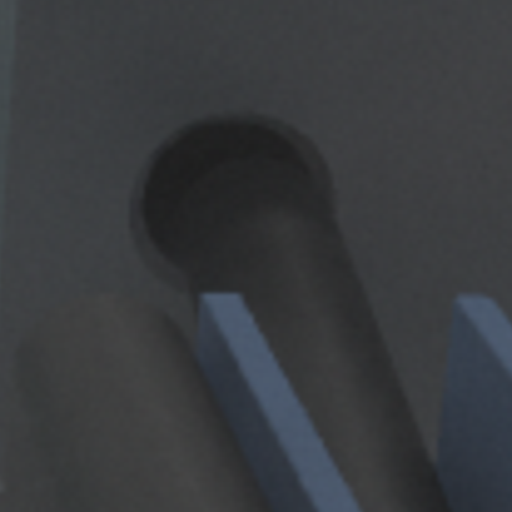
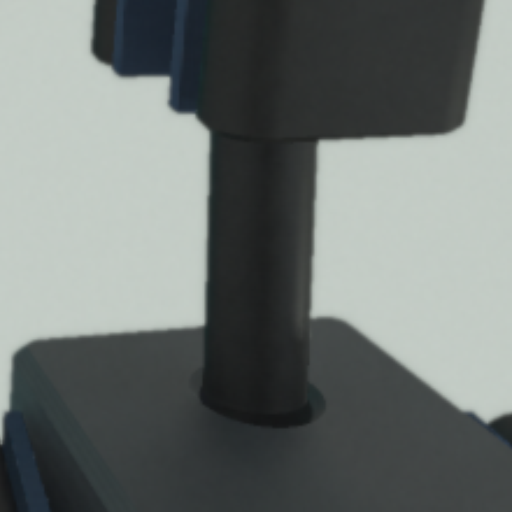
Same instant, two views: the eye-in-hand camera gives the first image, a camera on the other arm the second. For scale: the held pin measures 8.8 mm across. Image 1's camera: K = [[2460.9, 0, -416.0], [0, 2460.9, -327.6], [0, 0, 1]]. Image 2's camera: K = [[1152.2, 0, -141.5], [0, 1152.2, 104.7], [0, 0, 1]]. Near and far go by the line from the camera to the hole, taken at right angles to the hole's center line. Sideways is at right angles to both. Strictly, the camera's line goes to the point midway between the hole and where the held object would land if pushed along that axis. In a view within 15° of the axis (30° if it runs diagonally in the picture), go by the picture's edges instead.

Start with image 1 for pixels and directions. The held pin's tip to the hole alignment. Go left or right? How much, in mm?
0 mm
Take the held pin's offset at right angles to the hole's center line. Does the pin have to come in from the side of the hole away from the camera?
Yes
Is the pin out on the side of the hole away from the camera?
Yes
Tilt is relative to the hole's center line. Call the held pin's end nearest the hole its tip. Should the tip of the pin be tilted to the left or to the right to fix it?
The tip should be tilted to the left.
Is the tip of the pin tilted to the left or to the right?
The tip is tilted to the right.
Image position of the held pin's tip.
x=255, y=229
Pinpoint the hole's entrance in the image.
x=232, y=208
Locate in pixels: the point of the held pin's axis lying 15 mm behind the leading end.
x=298, y=364
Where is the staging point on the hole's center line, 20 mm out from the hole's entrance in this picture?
x=341, y=389
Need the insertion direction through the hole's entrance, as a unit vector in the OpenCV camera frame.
[-0.01, -0.23, 0.97]
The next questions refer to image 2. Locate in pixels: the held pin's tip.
x=254, y=393
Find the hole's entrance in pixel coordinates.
x=256, y=392
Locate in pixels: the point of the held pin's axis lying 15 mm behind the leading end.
x=259, y=228
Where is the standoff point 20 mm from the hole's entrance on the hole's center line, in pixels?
x=281, y=181
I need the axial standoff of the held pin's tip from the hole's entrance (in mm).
1
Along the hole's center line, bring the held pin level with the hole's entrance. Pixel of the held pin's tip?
x=253, y=400
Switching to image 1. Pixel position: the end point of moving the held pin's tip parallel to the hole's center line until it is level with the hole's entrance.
x=251, y=224
